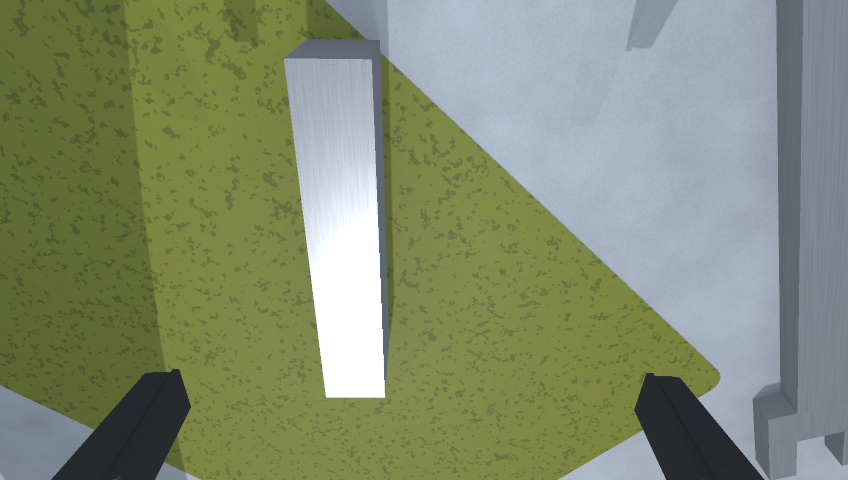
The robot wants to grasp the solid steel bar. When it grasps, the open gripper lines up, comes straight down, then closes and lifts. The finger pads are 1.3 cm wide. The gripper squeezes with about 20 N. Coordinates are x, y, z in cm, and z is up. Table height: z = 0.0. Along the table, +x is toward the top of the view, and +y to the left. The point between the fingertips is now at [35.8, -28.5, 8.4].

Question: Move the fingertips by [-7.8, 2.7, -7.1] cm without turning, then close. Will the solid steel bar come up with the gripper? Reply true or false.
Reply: false
